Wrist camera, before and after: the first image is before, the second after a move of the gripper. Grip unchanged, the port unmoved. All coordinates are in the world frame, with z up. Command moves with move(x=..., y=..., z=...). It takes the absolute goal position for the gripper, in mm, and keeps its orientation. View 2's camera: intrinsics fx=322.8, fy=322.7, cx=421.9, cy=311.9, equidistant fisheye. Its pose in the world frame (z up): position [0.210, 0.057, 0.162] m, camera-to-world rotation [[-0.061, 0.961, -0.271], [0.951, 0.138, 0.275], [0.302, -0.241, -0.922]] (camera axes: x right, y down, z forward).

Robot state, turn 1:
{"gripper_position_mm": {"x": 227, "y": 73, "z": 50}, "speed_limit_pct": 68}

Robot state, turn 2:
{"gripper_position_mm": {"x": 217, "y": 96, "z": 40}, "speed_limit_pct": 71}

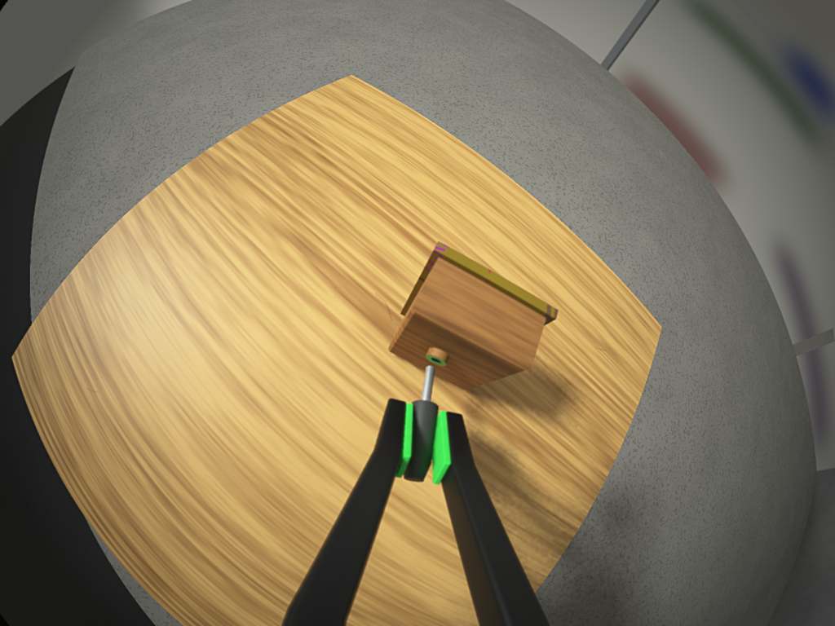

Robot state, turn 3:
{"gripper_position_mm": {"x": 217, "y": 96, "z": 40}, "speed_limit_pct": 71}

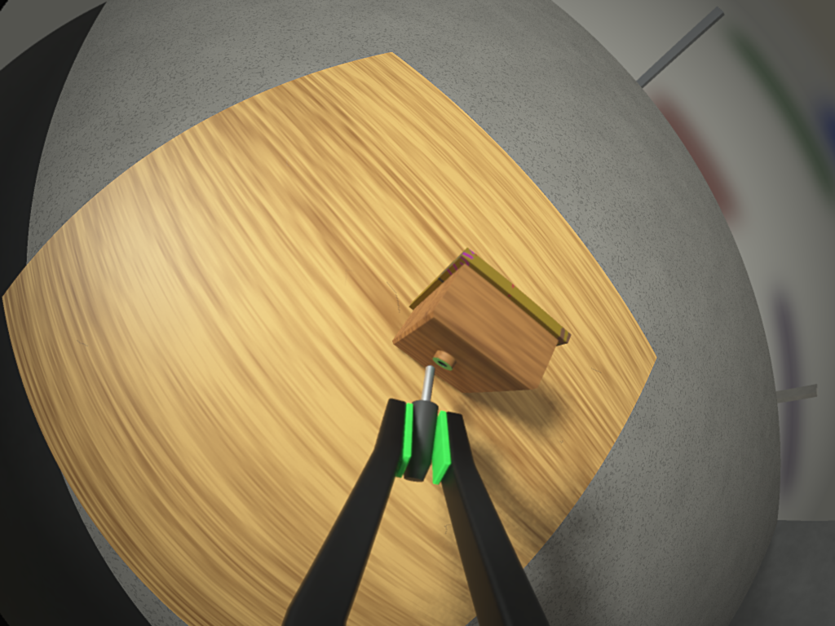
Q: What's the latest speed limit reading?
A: 71%

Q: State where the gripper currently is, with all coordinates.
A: {"x": 217, "y": 96, "z": 40}
